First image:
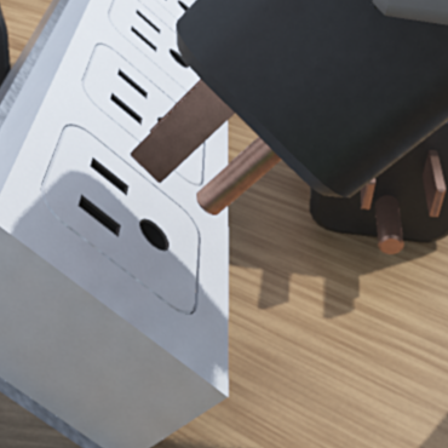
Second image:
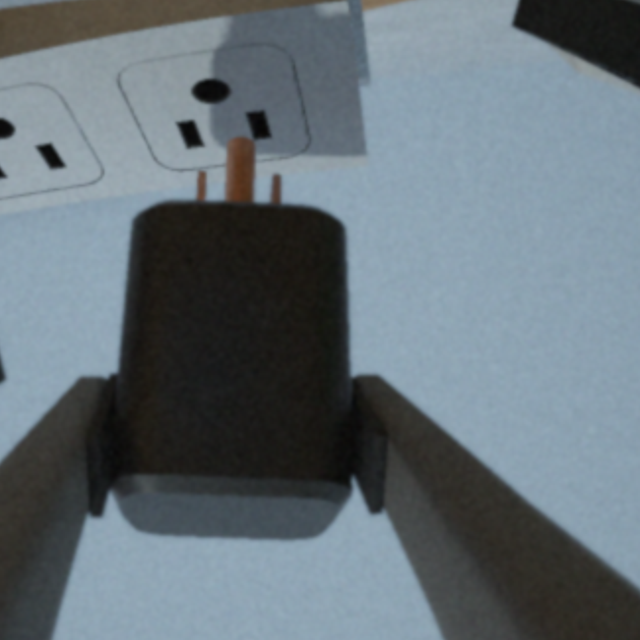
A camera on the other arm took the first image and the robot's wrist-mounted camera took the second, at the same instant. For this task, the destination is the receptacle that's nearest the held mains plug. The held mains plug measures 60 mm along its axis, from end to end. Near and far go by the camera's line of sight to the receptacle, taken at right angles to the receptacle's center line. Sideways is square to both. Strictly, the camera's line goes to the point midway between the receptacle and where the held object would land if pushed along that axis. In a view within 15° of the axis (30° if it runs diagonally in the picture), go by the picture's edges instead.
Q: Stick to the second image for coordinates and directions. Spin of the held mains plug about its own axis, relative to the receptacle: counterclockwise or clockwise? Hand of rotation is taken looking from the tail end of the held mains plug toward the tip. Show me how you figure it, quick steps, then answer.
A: Across its tip, its midline runs from (197, 162) to (282, 166)
Matched to the receptacle, that would run from (199, 168) to (281, 160)
So it's rolled about 13° clockwise
So: Clockwise

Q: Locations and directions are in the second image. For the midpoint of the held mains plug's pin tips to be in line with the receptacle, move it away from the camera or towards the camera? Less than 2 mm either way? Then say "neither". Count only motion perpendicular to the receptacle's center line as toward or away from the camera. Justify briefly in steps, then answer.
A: The second image: tip at (240, 164), receptacle at (218, 112)
The first image: tip at (177, 179), receptacle at (128, 213)
Let g be the gap along the axis, d the offset away from the second image's camera, and s the offset to the right in the second image
s ≈ 3.7 mm
In the second image it looks 8.8 mm out along the axis: 0.77 g + 0.64 d - 0.01 s = 8.8
In the first image it looks 1.2 mm across the axis (down is positive): -0.99 d + 0.12 s = 1.2
Solving: g = 12.1 mm, d = -0.8 mm
So: neither

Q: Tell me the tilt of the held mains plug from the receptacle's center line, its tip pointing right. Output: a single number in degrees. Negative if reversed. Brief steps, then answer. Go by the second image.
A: Tip at (240, 164)
50 mm back along its center line: (230, 450)
If it were straight, that would be at (243, 449)
The difference has a component of 12.4 px left
At about 6.98 px/mm, that's 12.4 / 6.98 = 1.8 mm
Its tail end leans asin(1.8 / 50) = 2° that way, so its tip points right
So: +2

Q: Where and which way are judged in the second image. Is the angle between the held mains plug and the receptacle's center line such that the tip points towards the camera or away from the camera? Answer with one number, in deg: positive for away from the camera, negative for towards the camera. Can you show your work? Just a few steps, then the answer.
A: Tip at (240, 164)
50 mm back along its center line: (230, 450)
If it were straight, that would be at (243, 449)
The difference has a component of 0.8 px away from the camera
At about 2.05 px/mm, that's 0.8 / 2.05 = 0.4 mm
Its tail end leans asin(0.4 / 50) = 0° that way
So: 0

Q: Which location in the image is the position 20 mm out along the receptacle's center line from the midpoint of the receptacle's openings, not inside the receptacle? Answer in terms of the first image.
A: (214, 134)

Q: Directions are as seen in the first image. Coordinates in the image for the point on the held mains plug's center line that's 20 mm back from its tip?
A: (276, 87)

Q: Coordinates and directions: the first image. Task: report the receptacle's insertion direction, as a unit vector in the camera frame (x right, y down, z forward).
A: [-0.60, 0.58, 0.55]

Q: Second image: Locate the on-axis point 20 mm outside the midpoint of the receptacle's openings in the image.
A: (218, 205)

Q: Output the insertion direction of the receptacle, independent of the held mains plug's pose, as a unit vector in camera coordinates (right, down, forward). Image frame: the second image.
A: [0.00, -0.93, 0.36]

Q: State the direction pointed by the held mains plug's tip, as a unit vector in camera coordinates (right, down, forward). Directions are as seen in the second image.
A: [0.04, -0.94, 0.35]

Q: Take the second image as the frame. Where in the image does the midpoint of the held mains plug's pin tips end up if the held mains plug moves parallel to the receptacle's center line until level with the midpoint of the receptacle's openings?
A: (239, 109)

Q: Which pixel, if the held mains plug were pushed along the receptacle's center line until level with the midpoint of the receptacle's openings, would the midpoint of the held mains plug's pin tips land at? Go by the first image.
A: (126, 226)
